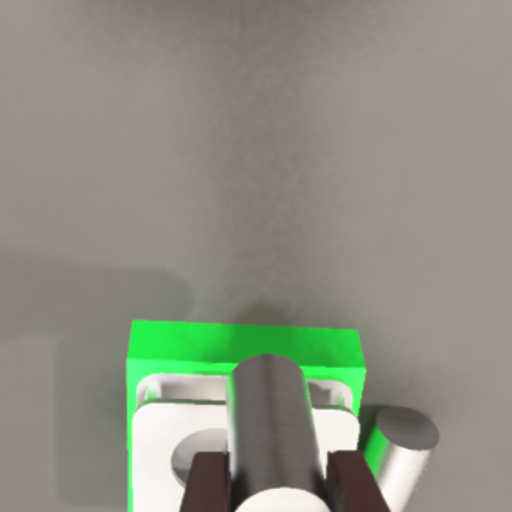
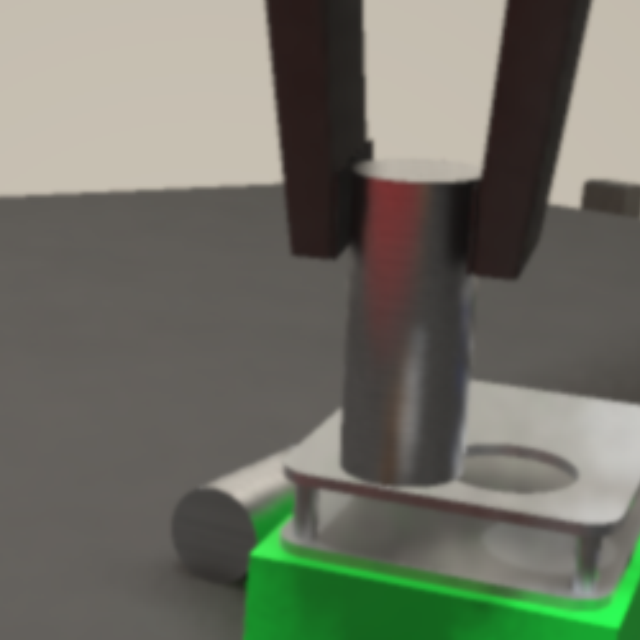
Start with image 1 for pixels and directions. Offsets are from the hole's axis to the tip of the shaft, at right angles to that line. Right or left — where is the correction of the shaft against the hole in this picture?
Left

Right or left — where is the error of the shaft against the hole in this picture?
Right

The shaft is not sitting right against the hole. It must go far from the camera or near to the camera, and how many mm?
Far from the camera, by 34 mm.

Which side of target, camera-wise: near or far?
Near.
